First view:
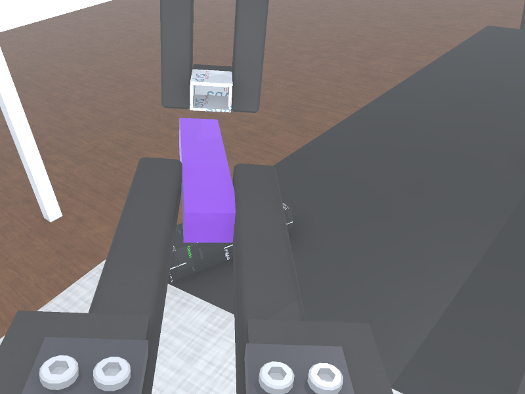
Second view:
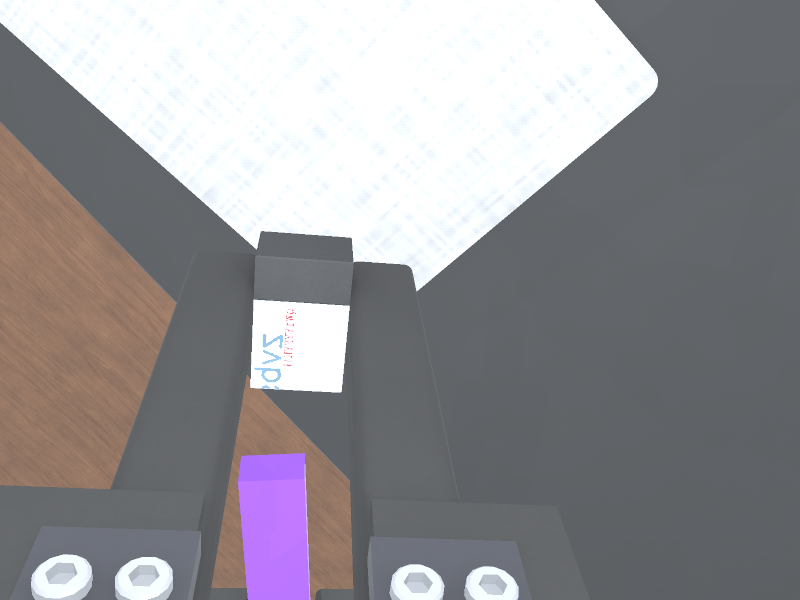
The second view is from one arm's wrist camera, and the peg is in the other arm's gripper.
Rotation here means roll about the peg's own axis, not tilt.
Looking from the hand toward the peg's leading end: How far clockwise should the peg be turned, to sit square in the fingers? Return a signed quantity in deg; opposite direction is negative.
0
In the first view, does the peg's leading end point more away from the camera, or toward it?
away
